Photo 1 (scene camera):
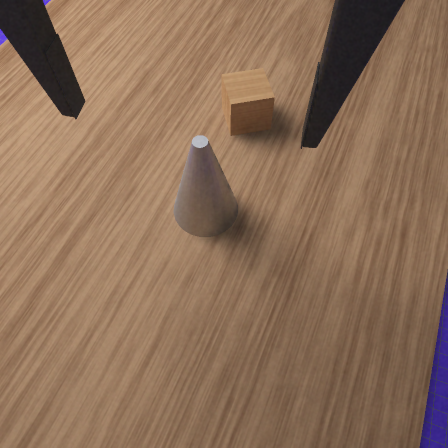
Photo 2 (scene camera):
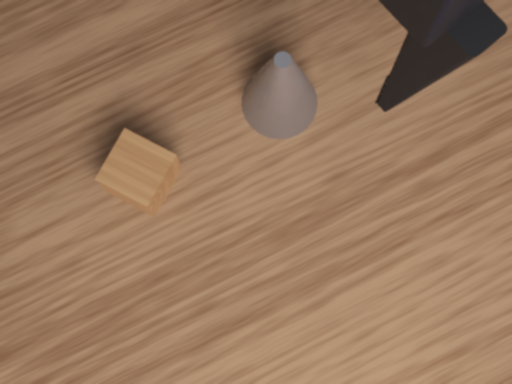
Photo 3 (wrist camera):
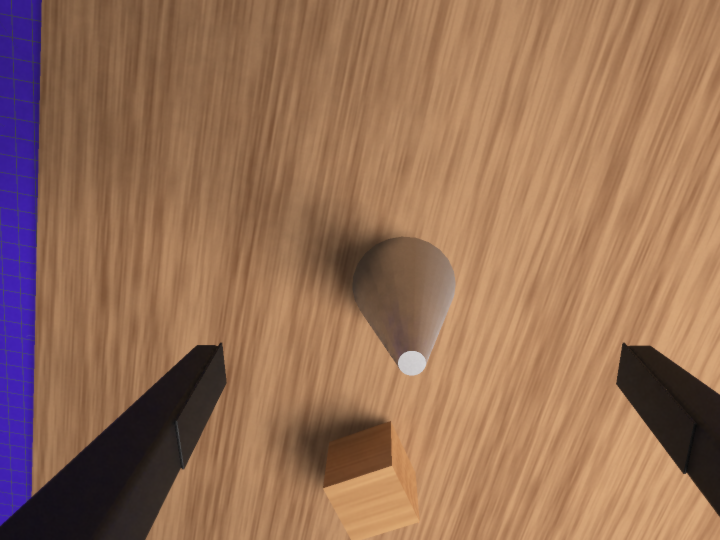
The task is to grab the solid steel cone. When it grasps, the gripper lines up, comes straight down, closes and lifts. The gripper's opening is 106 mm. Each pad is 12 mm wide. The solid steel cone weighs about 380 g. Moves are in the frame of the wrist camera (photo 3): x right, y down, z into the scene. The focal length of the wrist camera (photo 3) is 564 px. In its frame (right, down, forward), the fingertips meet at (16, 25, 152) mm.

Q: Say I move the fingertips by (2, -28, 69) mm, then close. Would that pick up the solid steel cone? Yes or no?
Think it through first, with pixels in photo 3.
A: Open fingertips: (271, 262) and (542, 261)
Their height above the table: 27 mm
Way in: clear.
The fingers overlap it by 7 mm from their tips.
They only catch its edge, so the first finger pushes it aside.
Answer: No

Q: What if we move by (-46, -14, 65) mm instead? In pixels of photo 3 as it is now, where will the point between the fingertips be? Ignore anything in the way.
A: (282, 298)

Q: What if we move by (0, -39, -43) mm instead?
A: (443, 197)

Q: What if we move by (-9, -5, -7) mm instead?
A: (385, 346)

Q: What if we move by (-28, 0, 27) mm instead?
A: (321, 349)

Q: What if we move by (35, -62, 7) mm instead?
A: (539, 138)

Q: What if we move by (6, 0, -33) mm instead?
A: (464, 389)

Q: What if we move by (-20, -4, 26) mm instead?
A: (346, 335)
